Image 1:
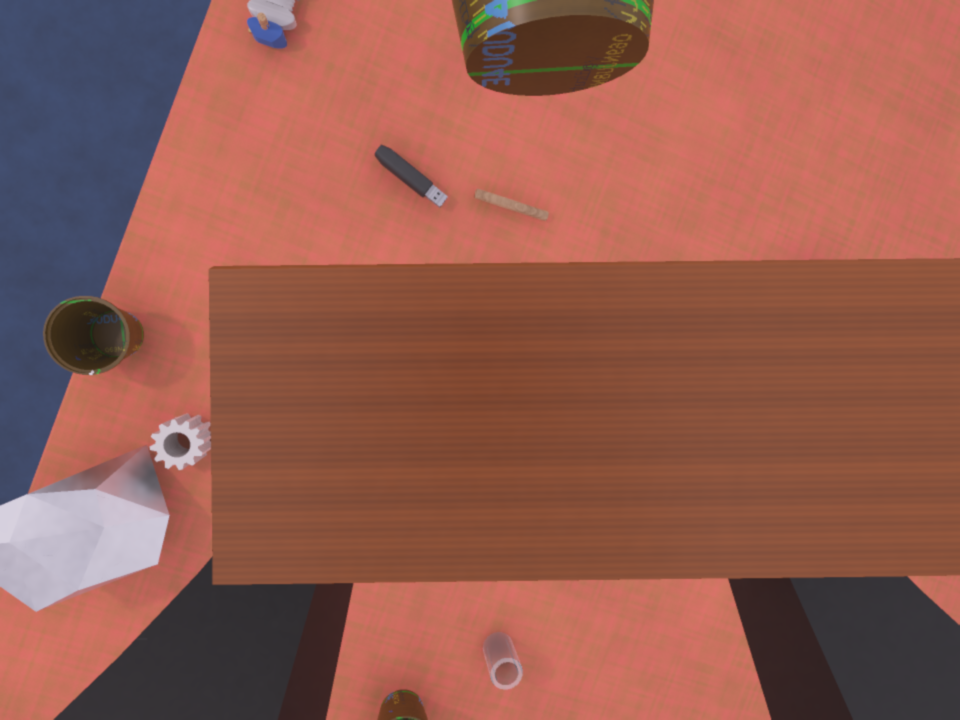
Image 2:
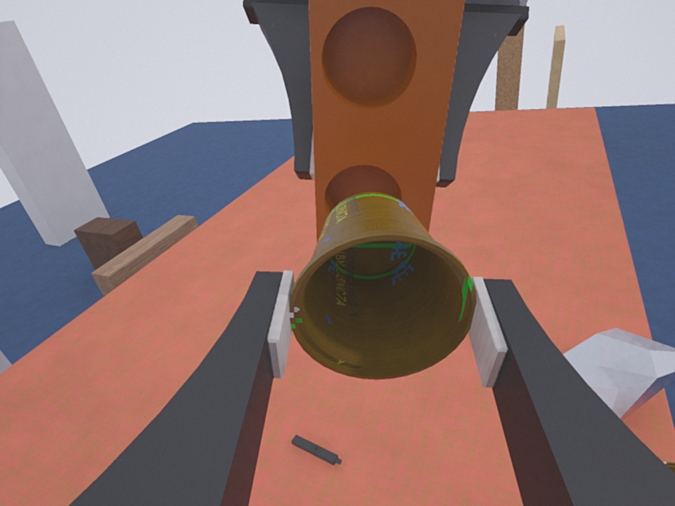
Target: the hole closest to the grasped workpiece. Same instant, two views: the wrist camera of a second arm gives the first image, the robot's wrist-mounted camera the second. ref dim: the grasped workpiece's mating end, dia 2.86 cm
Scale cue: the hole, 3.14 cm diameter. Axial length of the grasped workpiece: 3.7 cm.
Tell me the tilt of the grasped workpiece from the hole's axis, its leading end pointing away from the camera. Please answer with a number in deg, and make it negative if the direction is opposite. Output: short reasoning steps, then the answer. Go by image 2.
Leading end at (369, 235)
30 mm back along its center line: (379, 296)
If it were straight, that would be at (372, 302)
The difference has a component of 5.8 px towards the camera
At about 3.04 px/mm, that's 5.8 / 3.04 = 1.9 mm
Its back end leans asin(1.9 / 30) = 4° that way, so its leading end points away from the camera
Final answer: +4
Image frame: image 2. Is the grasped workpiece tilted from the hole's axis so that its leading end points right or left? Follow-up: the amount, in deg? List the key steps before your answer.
Leading end at (369, 235)
30 mm back along its center line: (379, 296)
If it were straight, that would be at (372, 302)
The difference has a component of 6.6 px right
At about 4.11 px/mm, that's 6.6 / 4.11 = 1.6 mm
Its back end leans asin(1.6 / 30) = 3° that way, so its leading end points left
Final answer: 3° left
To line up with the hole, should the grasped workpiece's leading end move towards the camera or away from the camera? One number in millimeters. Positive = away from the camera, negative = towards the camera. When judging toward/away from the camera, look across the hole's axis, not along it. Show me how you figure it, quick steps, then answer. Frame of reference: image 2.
Image 2: leading end at (369, 235), hole at (362, 201)
Image 1: leading end at (555, 61), hole at (556, 328)
Let g be the gap along the axis, d the offset away from image 2's camera, and s the offset to the right in image 2
s ≈ 2.0 mm
In image 2 it looks 10.5 mm out along the axis: 0.48 g + 0.88 d - 0.01 s = 10.5
In image 1 it looks 42.4 mm out along the axis: 1.0 g - 0.05 d + 0.01 s = 42.4
Solving: g = 41.8 mm, d = -10.9 mm
Final answer: +10.9
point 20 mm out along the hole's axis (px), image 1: (555, 216)
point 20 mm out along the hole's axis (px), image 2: (363, 227)
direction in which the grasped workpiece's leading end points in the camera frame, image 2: [-0.01, -0.53, 0.85]
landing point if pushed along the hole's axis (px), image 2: (367, 175)
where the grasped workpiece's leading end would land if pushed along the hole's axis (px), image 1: (558, 324)
